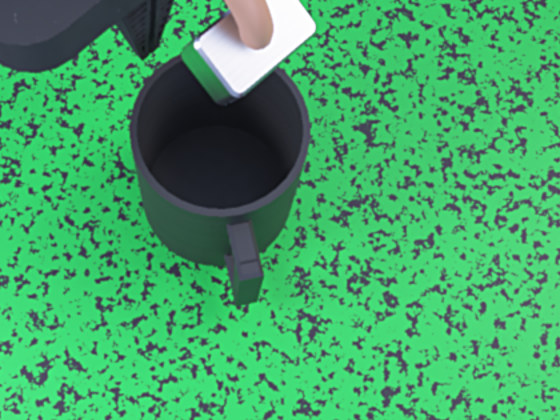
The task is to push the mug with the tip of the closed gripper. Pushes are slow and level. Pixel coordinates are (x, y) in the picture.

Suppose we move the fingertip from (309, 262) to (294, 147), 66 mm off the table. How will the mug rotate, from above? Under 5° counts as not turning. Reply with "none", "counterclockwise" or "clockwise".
counterclockwise
